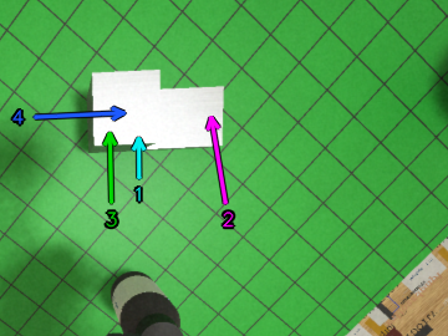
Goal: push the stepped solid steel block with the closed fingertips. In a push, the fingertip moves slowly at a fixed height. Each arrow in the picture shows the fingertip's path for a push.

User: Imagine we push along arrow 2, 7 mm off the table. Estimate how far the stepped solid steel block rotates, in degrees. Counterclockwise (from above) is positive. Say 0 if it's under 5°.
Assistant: 21
